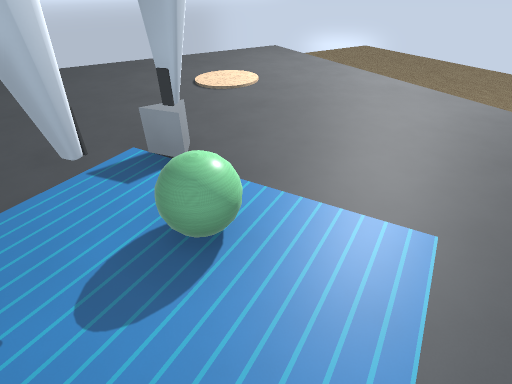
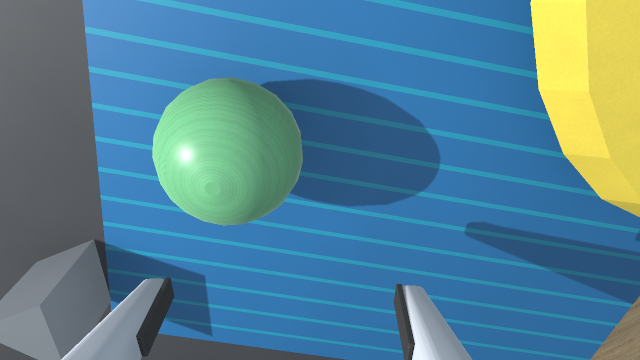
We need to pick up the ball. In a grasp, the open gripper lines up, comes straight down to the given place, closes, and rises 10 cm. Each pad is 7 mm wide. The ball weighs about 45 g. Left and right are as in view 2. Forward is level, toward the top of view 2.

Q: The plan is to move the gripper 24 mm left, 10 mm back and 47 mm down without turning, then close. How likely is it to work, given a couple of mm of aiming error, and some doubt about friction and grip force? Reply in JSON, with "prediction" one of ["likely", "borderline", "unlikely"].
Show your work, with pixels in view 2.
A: Open fingertips: (156, 218) and (314, 222)
Their height above the table: 30 mm
Way in: clear.
The fingers overlap it by 7 mm from their tips.
They only catch its edge, so the first finger pushes it aside.
Answer: {"prediction": "unlikely"}

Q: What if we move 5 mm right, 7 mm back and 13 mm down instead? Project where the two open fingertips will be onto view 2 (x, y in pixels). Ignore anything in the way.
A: (206, 273) and (402, 279)

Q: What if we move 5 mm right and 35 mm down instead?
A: (221, 215) and (396, 220)

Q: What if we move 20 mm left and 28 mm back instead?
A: (125, 352) and (323, 357)
